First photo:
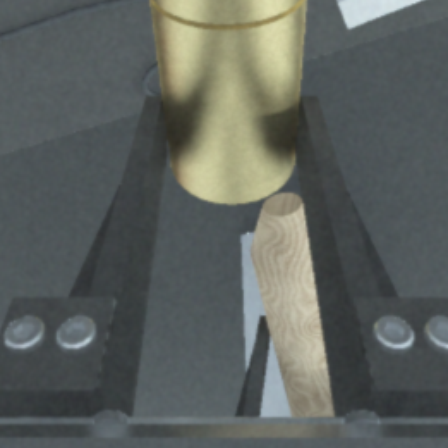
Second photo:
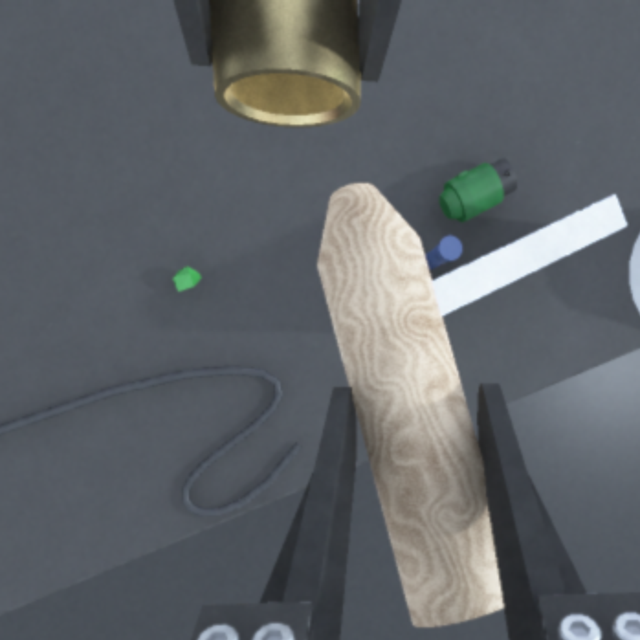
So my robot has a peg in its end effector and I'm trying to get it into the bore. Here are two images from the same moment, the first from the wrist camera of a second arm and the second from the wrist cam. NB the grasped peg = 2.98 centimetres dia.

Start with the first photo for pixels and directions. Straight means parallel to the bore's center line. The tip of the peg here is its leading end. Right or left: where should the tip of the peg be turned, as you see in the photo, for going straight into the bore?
right

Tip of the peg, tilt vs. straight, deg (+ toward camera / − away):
-14°

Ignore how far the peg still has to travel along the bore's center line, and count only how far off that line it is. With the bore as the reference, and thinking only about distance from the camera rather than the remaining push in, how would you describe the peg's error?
Further from the camera than the target

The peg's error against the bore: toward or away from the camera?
Away

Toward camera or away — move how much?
2 mm toward the camera.

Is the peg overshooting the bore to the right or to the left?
right
